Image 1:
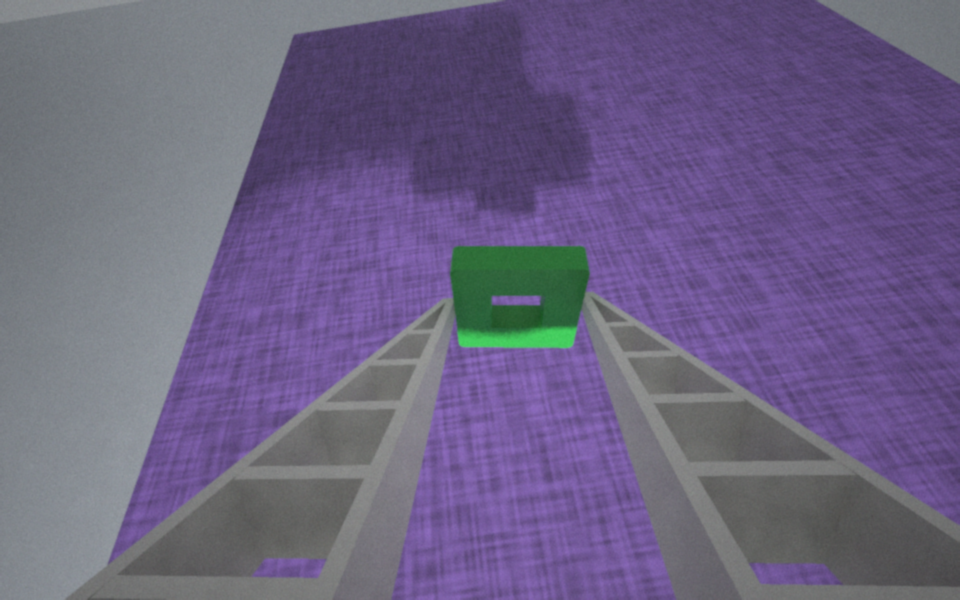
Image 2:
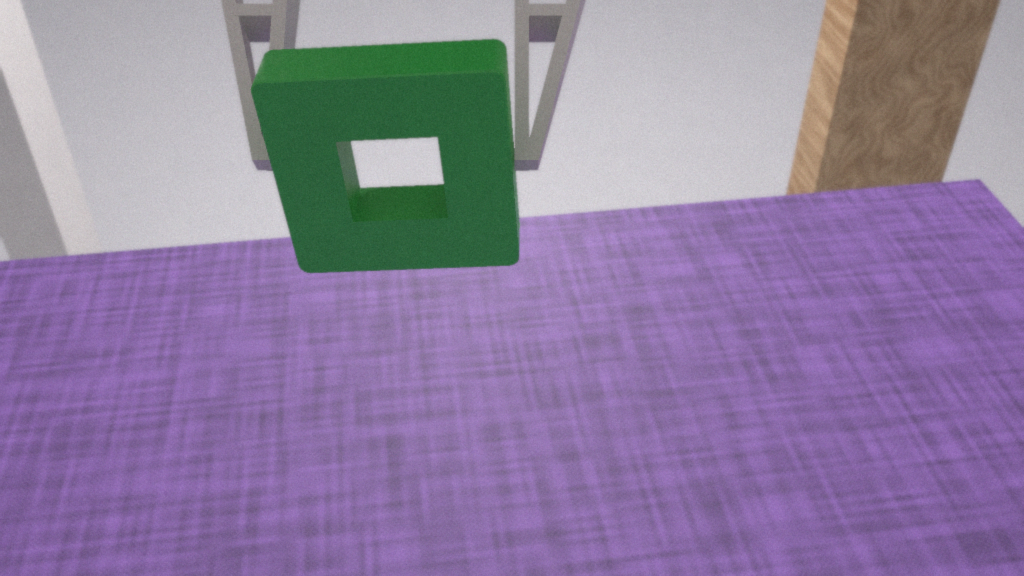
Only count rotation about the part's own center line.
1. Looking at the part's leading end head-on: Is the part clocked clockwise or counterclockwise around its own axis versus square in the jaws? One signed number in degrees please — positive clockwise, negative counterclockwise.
-3
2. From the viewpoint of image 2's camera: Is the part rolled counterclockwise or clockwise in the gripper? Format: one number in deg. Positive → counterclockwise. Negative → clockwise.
3
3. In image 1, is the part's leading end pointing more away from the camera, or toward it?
Away
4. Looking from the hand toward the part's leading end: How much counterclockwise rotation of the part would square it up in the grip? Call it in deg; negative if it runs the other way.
3
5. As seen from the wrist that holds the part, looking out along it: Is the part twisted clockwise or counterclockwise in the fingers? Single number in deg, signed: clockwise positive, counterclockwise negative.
3
